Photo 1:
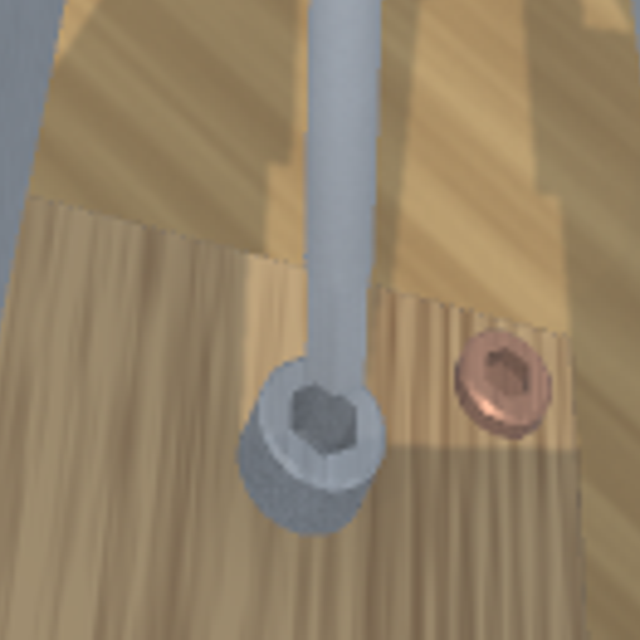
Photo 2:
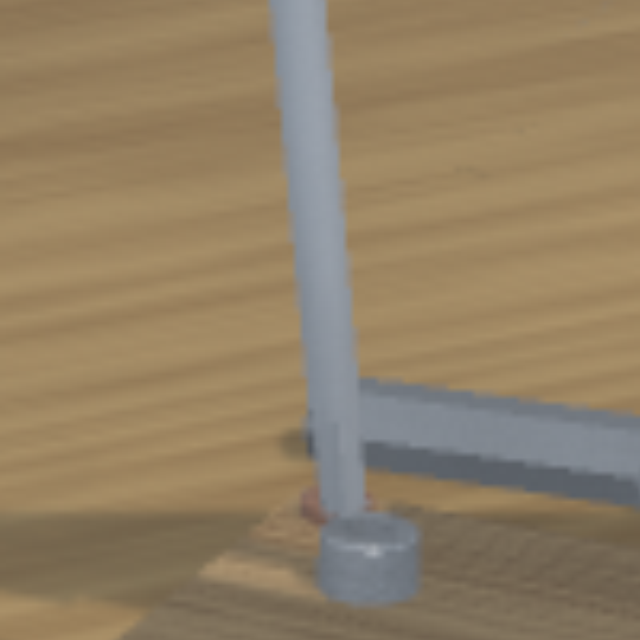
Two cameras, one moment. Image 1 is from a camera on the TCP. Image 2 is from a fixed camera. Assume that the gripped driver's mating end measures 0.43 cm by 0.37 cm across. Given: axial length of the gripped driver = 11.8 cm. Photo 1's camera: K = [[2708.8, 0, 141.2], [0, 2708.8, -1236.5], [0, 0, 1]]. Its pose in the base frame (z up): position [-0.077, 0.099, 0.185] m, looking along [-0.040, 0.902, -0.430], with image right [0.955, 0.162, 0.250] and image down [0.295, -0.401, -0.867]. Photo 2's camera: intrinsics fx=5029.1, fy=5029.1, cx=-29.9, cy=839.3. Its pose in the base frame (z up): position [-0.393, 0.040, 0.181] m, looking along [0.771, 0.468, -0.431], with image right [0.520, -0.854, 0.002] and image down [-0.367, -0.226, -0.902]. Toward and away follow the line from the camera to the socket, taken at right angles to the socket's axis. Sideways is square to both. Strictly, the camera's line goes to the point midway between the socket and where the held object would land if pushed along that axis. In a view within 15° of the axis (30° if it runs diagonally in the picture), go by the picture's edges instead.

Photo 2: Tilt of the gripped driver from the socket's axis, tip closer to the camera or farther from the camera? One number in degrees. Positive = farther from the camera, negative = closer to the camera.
14

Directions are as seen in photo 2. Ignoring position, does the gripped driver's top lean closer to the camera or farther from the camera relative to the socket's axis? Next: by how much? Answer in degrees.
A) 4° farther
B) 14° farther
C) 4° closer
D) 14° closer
D

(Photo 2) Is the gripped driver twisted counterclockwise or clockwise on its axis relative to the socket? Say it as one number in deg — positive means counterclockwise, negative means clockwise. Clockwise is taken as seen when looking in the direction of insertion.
0

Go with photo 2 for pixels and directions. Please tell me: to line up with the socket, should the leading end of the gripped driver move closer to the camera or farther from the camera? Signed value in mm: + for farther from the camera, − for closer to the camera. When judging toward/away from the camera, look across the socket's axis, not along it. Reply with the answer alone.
-1.2

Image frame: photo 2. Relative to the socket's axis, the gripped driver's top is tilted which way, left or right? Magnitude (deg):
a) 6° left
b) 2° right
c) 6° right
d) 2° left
a

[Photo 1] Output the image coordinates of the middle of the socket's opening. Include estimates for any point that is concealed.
(324, 418)

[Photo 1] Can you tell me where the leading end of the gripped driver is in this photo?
(335, 366)

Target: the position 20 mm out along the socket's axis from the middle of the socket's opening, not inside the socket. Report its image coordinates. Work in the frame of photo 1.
(416, 217)

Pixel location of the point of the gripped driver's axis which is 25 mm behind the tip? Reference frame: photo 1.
(343, 91)

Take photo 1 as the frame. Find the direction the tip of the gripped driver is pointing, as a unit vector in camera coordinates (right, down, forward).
[0.01, 0.91, 0.42]

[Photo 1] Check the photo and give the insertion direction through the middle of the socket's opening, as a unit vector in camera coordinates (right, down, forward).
[-0.25, 0.87, 0.43]

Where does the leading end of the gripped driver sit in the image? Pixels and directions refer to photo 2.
(343, 506)

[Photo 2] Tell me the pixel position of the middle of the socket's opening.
(369, 528)

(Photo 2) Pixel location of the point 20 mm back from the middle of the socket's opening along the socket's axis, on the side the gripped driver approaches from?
(378, 301)

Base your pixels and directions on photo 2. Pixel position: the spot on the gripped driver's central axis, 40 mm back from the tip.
(305, 92)

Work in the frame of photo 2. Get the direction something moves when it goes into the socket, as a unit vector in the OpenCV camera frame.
[0.00, 0.90, 0.43]

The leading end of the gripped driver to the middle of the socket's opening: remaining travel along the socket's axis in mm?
1.5 mm

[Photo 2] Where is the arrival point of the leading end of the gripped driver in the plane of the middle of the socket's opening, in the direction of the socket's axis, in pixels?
(343, 522)

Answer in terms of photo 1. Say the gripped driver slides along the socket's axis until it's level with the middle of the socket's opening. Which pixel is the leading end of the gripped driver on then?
(329, 381)

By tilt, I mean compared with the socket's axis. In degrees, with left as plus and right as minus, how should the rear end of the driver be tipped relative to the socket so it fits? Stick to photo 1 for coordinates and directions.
-14°
